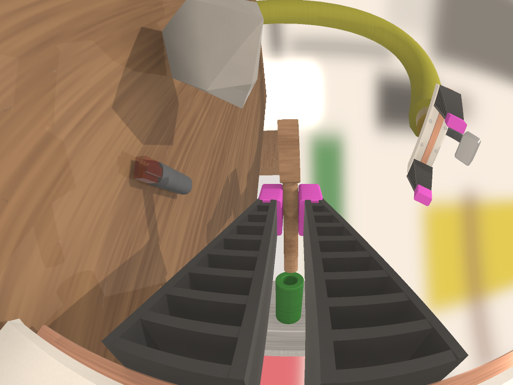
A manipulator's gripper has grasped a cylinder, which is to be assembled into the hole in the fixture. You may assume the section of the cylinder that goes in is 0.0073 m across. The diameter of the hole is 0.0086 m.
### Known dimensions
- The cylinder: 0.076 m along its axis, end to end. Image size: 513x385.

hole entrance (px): [289, 279]
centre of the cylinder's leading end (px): [290, 269]
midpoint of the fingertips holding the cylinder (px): [290, 200]
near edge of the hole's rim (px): [289, 284]
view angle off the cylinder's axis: 61°
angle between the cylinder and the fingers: 103°
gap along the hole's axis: 11.2 mm
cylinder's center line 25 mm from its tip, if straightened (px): [291, 228]
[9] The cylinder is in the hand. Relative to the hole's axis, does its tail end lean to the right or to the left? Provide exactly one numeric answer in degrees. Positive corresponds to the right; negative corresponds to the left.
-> -1
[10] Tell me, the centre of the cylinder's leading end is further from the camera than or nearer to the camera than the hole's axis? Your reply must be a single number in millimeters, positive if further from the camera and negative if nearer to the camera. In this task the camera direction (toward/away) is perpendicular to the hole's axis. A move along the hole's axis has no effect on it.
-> -4.9
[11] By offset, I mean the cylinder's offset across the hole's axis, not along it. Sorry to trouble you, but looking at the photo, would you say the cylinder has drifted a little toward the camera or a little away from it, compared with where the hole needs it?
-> toward
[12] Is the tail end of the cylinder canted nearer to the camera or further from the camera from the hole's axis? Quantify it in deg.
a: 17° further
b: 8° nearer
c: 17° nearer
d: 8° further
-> d
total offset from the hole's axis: 4.9 mm
